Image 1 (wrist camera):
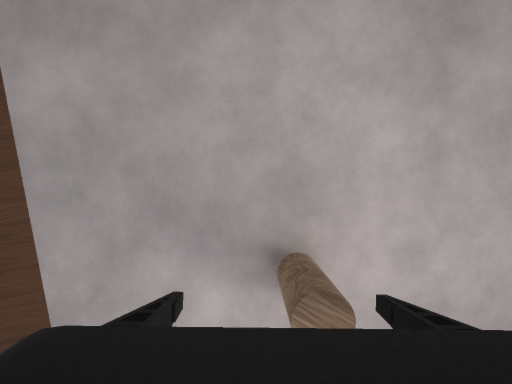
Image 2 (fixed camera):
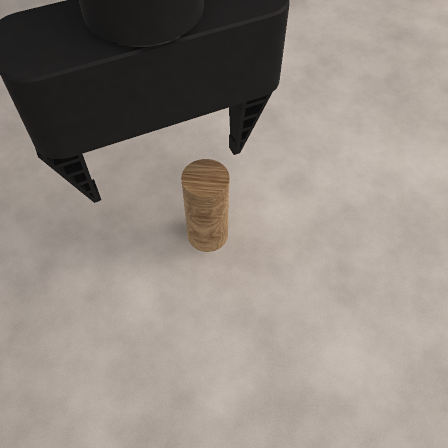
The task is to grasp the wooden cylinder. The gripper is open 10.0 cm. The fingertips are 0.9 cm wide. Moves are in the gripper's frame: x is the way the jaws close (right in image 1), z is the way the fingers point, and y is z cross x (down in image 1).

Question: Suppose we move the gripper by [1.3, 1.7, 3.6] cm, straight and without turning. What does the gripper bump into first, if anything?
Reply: Nothing

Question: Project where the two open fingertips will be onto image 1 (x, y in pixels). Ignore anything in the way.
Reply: [217, 300] and [368, 302]

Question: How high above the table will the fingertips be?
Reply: 4.5 cm

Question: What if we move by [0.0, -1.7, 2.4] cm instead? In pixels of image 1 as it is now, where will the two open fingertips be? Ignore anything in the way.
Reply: [194, 255] and [357, 258]
